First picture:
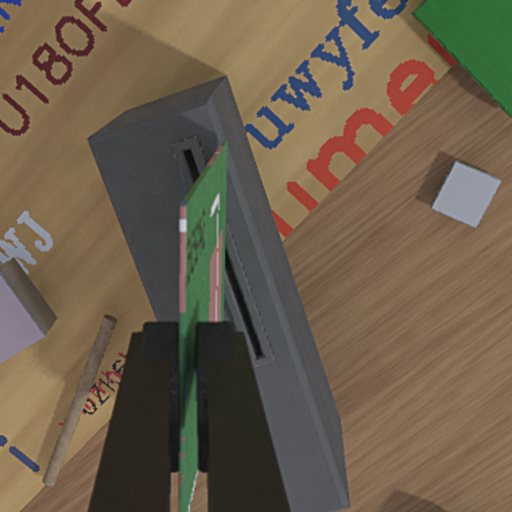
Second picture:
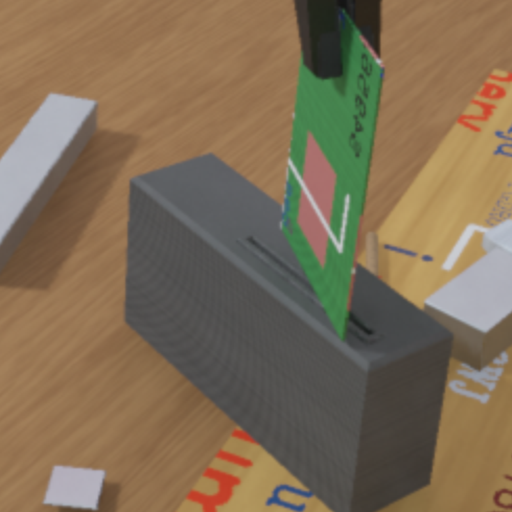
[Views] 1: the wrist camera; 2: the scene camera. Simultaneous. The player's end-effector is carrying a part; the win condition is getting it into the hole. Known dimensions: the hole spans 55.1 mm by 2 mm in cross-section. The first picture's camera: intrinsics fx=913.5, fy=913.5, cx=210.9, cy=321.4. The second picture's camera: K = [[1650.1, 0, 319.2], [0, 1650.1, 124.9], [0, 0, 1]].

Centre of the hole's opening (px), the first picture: (224, 257)
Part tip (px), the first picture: (223, 253)
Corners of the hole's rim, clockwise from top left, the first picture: (183, 153), (191, 150), (262, 354), (255, 356)
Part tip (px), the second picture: (311, 282)
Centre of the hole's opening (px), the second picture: (308, 283)
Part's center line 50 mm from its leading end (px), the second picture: (330, 133)
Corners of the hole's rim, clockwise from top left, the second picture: (248, 239), (254, 237), (373, 330), (367, 333)
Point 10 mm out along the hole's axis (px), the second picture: (311, 254)
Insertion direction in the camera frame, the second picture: [-0.09, 0.87, 0.48]
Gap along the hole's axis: 1.3 mm
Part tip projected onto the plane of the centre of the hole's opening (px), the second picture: (310, 286)
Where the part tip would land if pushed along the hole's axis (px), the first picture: (223, 251)
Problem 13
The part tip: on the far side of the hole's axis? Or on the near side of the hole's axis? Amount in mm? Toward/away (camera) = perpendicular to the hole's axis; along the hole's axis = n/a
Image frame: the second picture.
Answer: Near side, 1.2 mm
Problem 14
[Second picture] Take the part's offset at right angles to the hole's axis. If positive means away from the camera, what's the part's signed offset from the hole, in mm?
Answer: -1.2 mm
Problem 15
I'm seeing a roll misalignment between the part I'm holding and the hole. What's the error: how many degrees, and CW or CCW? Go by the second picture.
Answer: 20° CW
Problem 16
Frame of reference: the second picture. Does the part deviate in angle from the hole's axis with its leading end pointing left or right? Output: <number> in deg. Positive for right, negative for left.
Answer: -1
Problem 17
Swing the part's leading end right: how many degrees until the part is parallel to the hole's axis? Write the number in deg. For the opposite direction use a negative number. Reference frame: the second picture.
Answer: 1
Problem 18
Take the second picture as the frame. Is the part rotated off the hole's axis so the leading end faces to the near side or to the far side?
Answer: Far side
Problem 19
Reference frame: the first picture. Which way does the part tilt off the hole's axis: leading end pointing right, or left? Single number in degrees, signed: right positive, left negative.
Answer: 1
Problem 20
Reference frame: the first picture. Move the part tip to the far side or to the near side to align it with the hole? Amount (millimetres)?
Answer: Far side, 1.3 mm
